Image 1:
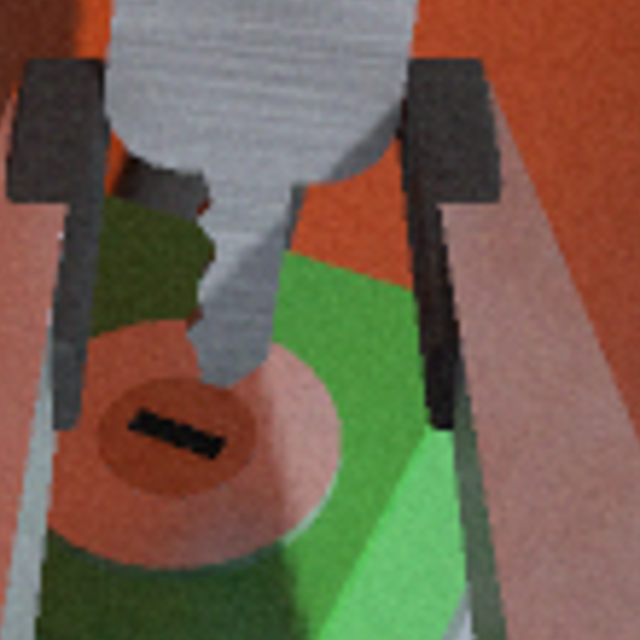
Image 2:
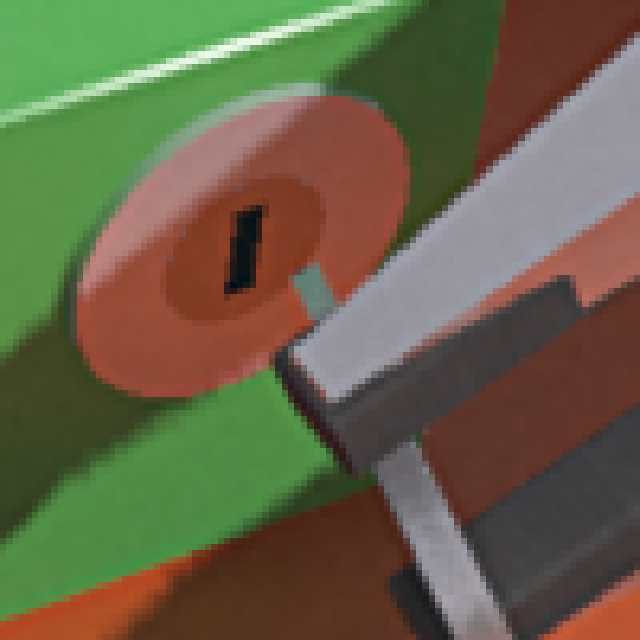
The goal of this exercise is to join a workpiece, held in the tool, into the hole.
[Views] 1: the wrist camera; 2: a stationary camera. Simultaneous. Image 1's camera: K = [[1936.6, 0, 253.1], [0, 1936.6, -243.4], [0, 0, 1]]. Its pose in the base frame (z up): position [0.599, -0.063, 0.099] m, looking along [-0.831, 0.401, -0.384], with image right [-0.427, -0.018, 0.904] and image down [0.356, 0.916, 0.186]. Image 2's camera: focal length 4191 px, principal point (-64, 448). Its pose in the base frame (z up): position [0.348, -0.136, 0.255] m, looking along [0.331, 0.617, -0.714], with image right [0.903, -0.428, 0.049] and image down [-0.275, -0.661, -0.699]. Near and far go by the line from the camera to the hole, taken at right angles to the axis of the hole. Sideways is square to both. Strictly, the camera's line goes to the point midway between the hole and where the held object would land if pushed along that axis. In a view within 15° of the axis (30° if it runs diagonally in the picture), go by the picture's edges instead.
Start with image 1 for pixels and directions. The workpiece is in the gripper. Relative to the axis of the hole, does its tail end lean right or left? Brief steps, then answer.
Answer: Tip at (216, 378)
30 mm back along its center line: (256, 60)
If it were straight, that would be at (213, 93)
The difference has a component of 45.7 px right
At about 12.27 px/mm, that's 45.7 / 12.27 = 3.7 mm
Its tail end leans asin(3.7 / 30) = 7° that way, so its tip points left
So: right
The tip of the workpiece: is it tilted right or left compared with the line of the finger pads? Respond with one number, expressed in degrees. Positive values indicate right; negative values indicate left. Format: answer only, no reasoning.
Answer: -7
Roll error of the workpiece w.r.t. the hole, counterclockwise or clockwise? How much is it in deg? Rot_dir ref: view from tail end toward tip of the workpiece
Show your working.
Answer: Across its tip, its midline runs from (202, 376) to (230, 379)
Matched to the hole, that would run from (203, 373) to (229, 383)
So it's rolled about 25° counterclockwise
So: counterclockwise, 25°
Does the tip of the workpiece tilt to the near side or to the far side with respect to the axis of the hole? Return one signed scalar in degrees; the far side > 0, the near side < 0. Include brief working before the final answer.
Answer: If it were straight, the workpiece would be seen about 46° from end-on
It's seen about 57° from end-on
Its tail end leans 57 - 46 = 11° to the far side, so its tip points to the near side
So: -11
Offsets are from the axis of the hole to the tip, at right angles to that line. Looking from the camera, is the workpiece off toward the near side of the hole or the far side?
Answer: Near side
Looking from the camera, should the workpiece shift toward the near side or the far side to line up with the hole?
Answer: Far side
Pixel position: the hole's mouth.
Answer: (176, 434)
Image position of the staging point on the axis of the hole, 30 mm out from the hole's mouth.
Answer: (170, 164)
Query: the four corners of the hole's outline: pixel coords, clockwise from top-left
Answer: (140, 408), (228, 439), (214, 461), (125, 428)
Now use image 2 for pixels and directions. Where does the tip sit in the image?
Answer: (309, 279)
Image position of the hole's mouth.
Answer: (244, 250)
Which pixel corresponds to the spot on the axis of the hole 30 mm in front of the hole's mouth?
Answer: (456, 507)
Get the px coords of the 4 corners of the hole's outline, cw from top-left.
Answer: (234, 211), (266, 201), (253, 287), (223, 297)
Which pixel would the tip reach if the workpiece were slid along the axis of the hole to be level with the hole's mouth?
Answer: (251, 209)
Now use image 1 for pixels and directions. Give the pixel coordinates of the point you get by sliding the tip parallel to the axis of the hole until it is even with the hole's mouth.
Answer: (217, 450)
